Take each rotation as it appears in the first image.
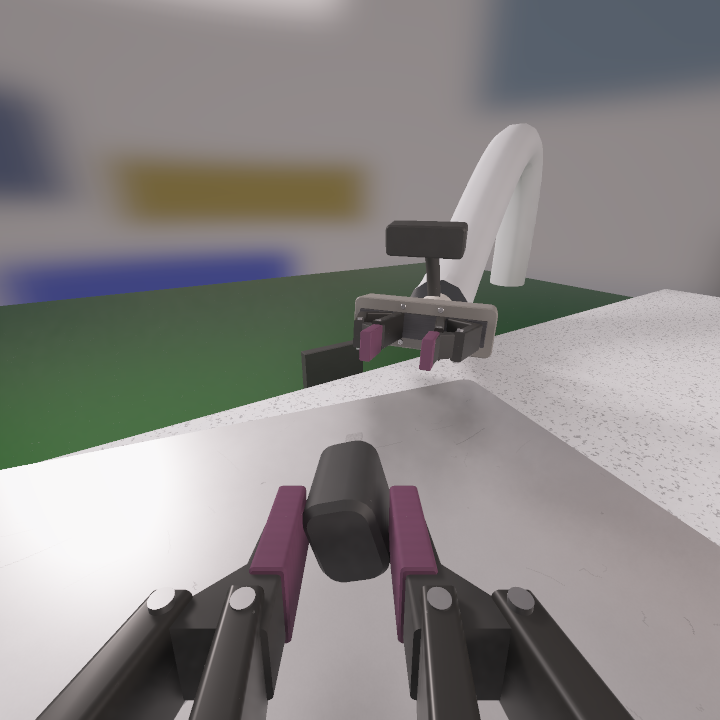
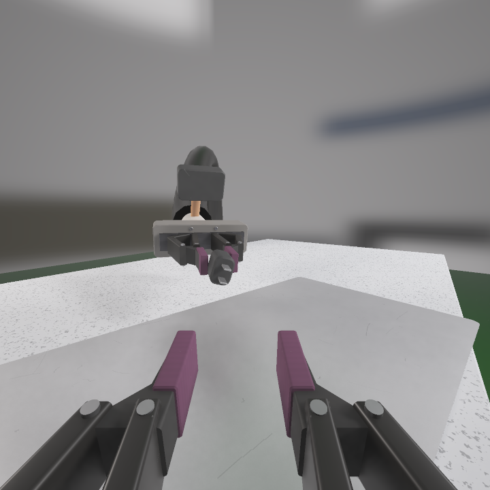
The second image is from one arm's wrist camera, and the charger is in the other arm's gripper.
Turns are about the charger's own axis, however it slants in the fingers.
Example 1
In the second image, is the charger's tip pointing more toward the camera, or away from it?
toward
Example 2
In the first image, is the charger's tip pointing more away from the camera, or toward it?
away
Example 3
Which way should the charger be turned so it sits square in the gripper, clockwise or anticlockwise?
clockwise
